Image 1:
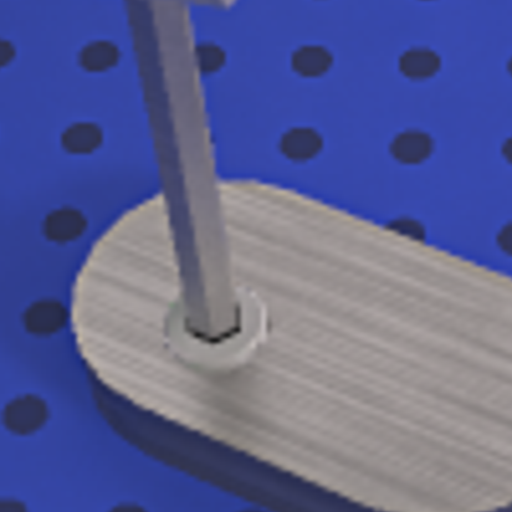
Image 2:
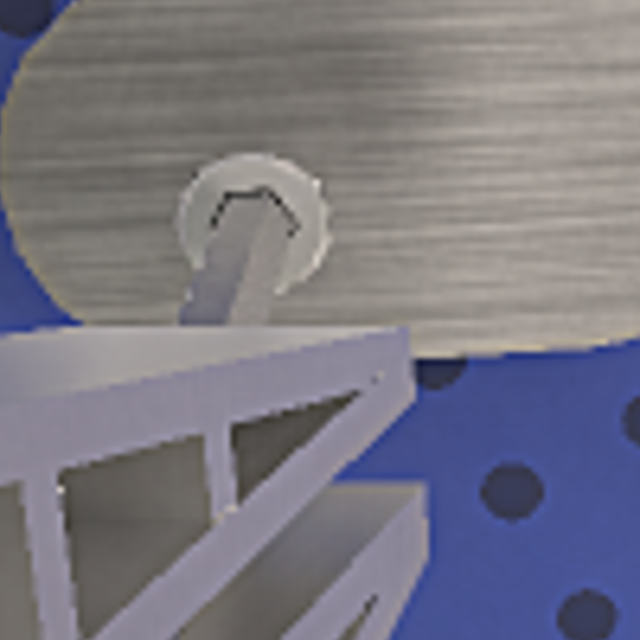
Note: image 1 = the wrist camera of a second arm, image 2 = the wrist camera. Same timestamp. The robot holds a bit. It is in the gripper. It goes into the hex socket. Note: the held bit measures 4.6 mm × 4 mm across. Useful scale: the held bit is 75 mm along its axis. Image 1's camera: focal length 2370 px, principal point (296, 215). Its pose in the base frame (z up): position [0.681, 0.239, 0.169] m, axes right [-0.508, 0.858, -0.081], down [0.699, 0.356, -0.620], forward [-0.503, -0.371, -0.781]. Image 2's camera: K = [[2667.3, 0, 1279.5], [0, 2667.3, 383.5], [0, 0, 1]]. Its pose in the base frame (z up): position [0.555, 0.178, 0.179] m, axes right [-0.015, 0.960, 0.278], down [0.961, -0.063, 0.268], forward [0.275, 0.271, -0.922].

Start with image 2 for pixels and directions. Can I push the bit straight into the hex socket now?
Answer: Yes. It's lined up and straight, so push it straight in.
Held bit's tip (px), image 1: (214, 318)
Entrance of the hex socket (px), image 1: (214, 319)
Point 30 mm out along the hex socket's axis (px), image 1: (170, 82)
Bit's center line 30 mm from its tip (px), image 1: (170, 81)
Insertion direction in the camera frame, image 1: [0.08, 0.62, 0.78]
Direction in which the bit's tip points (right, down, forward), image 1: [0.08, 0.62, 0.78]
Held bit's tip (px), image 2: (254, 225)
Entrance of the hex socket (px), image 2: (253, 226)
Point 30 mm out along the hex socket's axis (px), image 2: (208, 353)
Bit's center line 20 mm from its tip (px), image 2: (226, 306)
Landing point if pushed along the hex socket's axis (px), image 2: (254, 225)
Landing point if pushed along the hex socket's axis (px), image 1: (215, 319)
